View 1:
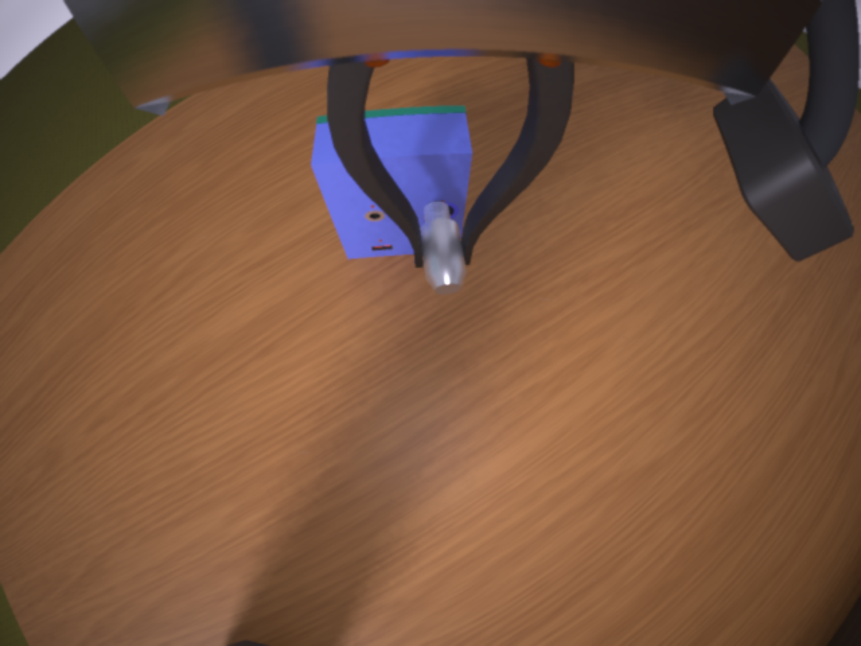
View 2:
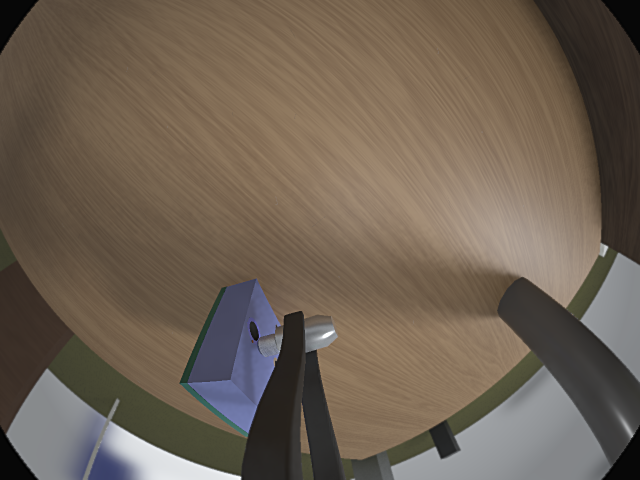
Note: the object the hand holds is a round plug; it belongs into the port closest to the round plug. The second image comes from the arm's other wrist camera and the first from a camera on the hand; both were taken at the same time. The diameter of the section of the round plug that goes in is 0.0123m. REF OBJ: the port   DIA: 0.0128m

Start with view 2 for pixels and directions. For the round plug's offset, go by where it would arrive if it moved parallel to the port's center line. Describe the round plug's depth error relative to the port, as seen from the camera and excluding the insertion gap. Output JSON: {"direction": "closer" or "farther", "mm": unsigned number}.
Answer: {"direction": "closer", "mm": 6.1}

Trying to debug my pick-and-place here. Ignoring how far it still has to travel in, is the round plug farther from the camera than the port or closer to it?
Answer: Closer

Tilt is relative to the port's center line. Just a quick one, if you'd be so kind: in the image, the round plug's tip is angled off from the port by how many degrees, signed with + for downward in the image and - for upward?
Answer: +2°

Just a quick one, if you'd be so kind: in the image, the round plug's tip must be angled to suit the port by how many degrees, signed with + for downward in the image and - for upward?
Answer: -2°

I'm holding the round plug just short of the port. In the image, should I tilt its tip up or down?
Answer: Up

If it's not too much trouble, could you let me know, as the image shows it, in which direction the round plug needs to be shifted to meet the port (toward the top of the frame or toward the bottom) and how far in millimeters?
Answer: Toward the top of the frame, 10.7 mm

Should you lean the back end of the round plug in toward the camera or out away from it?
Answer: away
